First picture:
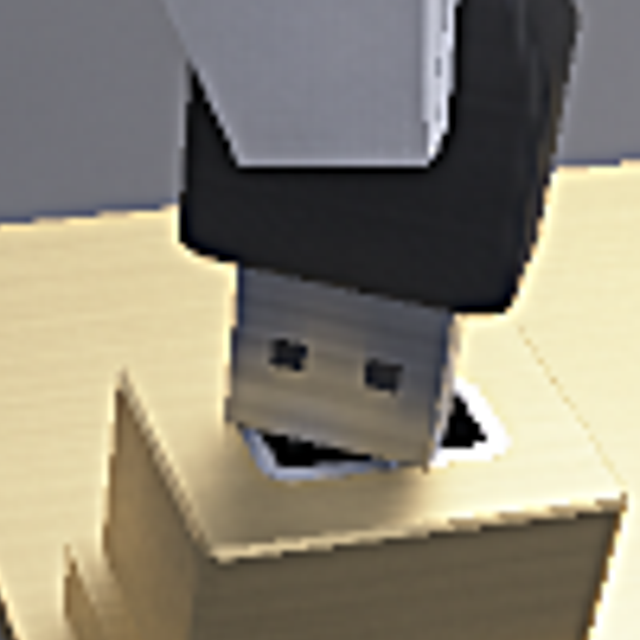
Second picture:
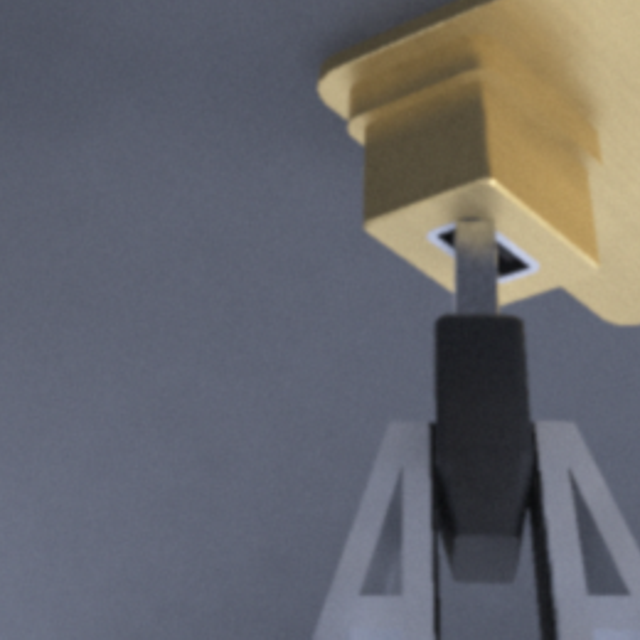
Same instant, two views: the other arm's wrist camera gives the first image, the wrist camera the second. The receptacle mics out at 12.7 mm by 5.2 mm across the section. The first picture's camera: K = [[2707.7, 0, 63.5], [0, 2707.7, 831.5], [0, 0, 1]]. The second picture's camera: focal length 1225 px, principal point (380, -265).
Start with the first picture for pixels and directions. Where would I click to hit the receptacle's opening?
(370, 429)

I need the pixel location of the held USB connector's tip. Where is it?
(335, 426)

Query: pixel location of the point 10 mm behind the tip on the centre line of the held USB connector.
(354, 276)

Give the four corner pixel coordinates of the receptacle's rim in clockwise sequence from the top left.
(249, 414), (458, 389), (491, 444), (279, 470)

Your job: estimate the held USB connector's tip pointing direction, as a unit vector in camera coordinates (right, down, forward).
[-0.03, 0.70, 0.72]

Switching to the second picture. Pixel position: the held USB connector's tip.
(474, 247)

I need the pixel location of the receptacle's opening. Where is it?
(484, 251)

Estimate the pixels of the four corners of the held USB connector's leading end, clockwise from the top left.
(454, 218), (495, 219), (492, 275), (453, 274)

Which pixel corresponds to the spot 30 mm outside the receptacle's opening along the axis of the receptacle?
(501, 548)

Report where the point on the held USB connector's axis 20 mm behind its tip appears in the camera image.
(480, 432)

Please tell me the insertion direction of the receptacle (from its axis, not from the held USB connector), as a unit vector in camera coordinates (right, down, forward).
[0.01, -0.64, 0.77]

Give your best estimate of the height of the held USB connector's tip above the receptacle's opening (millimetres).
0.5

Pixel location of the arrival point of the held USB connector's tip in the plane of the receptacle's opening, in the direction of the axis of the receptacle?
(473, 243)

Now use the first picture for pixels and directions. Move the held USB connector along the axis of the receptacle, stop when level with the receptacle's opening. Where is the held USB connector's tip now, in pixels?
(333, 433)

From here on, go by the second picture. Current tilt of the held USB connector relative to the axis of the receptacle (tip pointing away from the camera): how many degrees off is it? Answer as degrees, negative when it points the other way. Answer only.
2

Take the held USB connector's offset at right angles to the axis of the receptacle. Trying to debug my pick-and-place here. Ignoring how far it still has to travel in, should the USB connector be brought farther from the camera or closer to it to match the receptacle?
Farther

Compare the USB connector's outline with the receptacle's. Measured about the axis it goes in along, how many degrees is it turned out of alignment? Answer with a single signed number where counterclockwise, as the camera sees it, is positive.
-34 degrees

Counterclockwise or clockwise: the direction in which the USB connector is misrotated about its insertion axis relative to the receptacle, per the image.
clockwise
